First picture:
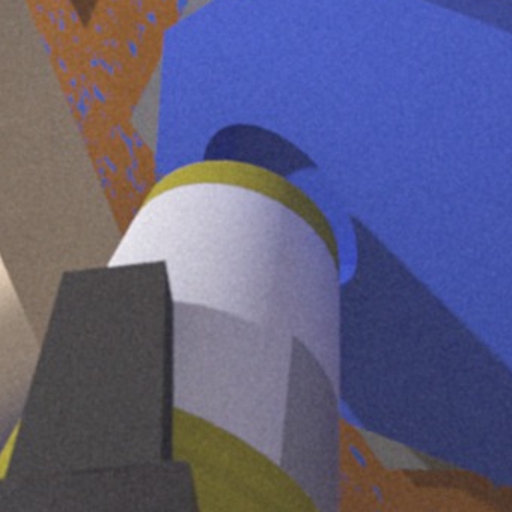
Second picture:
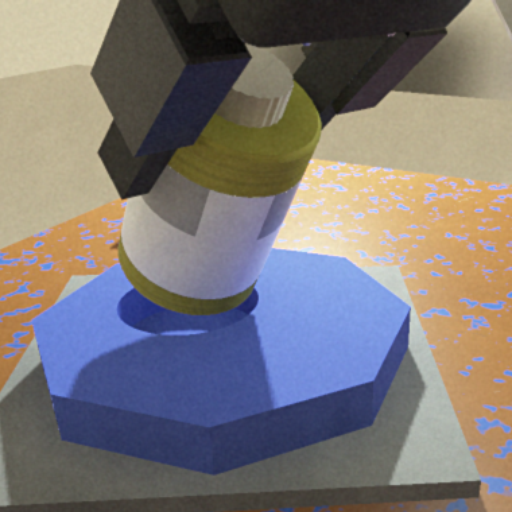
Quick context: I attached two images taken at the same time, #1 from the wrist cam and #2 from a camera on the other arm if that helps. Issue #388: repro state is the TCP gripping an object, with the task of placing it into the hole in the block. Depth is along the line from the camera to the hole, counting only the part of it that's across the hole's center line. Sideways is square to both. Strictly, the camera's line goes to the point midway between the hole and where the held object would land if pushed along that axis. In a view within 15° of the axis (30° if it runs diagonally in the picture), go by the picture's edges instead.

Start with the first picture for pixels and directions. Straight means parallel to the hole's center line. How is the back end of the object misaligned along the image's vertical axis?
Tilted down
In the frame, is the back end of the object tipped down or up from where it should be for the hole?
down
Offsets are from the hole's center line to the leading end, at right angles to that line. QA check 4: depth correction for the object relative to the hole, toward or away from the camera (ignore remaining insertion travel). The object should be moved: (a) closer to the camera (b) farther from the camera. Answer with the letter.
b
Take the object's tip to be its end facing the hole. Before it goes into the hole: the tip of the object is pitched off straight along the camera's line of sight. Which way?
Away from the lens
